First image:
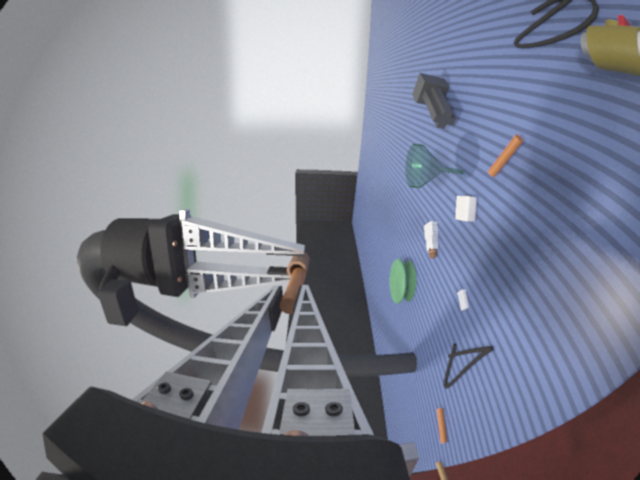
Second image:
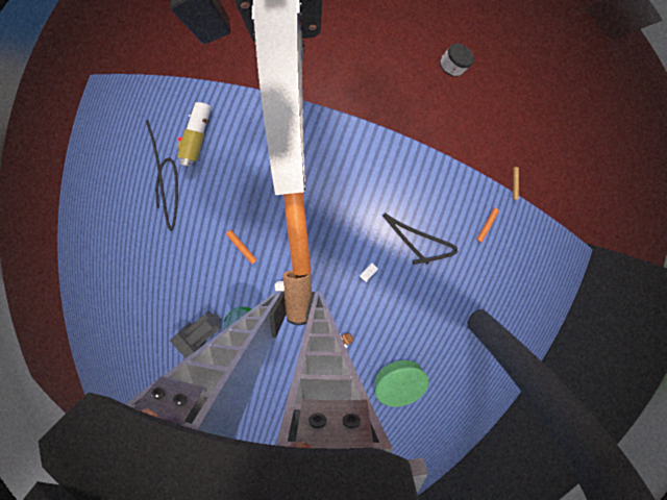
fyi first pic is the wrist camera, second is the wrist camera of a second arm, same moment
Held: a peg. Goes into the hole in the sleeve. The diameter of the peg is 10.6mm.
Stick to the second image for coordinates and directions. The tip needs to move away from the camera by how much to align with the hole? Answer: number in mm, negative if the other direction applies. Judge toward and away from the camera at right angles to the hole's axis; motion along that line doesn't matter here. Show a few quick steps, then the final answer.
The second image: tip at (302, 272), hole at (296, 274)
The first image: tip at (299, 274), hole at (296, 270)
Let g be the gap along the axis, d the offset away from the second image's camera, and s the offset to the right in the second image
s ≈ 3.1 mm
In the second image it looks 1.2 mm out along the axis: 0.93 g + 0.36 d = 1.2
In the first image it looks 2.9 mm across the axis (right is positive): 0.89 d + 0.45 s = 2.9
Solving: g = 0.6 mm, d = 1.7 mm
Answer: -1.7
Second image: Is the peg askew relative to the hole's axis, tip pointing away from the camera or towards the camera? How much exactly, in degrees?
Towards, 2°
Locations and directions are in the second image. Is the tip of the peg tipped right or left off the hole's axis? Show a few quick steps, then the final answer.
Tip at (302, 272)
30 mm back along its center line: (296, 220)
If it were straight, that would be at (300, 220)
The difference has a component of 4.5 px left
At about 1.83 px/mm, that's 4.5 / 1.83 = 2.5 mm
Its back end leans asin(2.5 / 30) = 5° that way, so its tip points right
Answer: Right
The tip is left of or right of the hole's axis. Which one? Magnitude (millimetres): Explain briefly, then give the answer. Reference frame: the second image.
Tip at (302, 272), hole at (296, 274)
Gap along the axis ≈ 0.6 mm
Pushed straight in, it lands at (302, 273)
Its miss has a component of 5.4 px right
Scale that way ≈ 1.75 px/mm
Offset = 5.4 / 1.75 = 3.1 mm
Answer: Right, 3.1 mm
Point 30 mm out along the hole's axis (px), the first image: (290, 287)
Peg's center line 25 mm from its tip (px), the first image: (295, 285)
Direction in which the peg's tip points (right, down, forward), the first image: [0.01, -0.17, 0.99]
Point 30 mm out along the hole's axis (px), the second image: (294, 221)
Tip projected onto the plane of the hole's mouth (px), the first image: (299, 273)
